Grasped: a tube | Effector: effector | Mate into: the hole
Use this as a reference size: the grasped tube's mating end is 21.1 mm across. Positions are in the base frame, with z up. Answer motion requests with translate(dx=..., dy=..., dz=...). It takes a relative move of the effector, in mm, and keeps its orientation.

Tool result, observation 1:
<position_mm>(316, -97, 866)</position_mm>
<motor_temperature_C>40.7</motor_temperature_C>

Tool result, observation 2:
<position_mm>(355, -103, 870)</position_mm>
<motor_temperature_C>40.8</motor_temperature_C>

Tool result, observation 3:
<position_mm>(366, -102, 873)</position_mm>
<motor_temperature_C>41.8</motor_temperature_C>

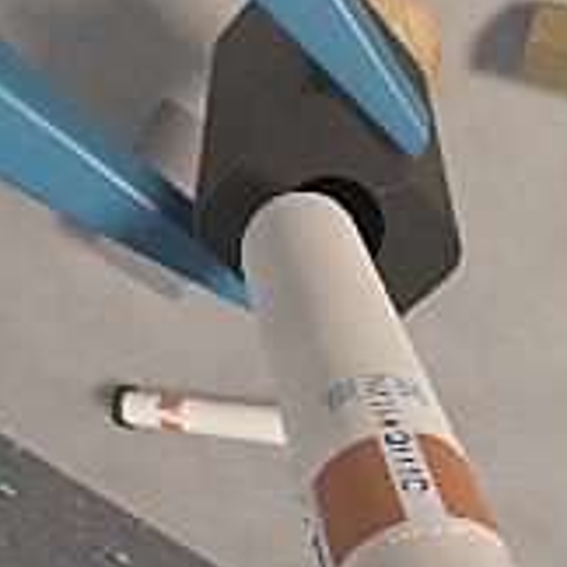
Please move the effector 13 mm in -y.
translate(dx=0, dy=-13, dz=0)

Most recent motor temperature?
41.8 C
